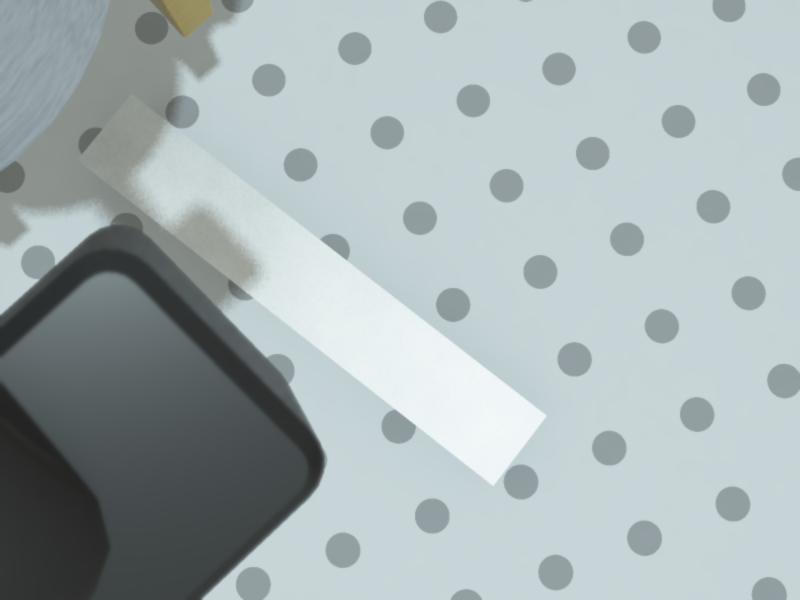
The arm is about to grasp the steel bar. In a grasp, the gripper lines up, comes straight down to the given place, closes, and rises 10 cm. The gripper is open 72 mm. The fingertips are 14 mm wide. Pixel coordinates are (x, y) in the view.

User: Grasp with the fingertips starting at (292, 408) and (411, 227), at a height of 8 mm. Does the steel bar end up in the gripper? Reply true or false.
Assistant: true
